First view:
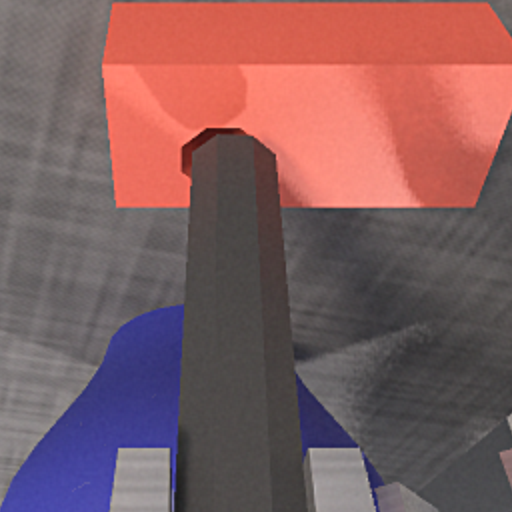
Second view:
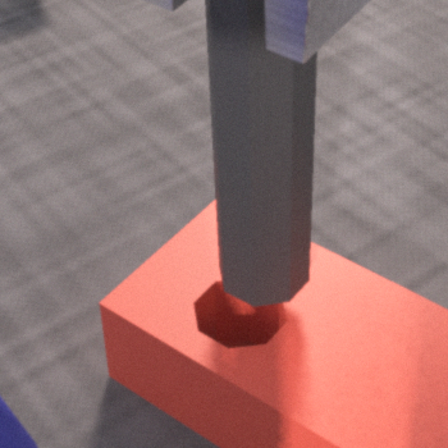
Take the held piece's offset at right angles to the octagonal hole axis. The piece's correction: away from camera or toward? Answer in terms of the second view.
Toward the camera.

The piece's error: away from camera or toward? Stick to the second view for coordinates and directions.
Away from the camera.

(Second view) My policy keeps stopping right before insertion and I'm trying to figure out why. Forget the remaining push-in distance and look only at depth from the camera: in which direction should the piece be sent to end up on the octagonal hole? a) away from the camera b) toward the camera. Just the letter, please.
b

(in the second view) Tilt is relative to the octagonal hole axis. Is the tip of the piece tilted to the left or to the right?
The tip is tilted to the right.

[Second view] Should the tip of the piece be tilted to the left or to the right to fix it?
The tip should be tilted to the left.

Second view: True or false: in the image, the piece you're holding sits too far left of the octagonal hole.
False
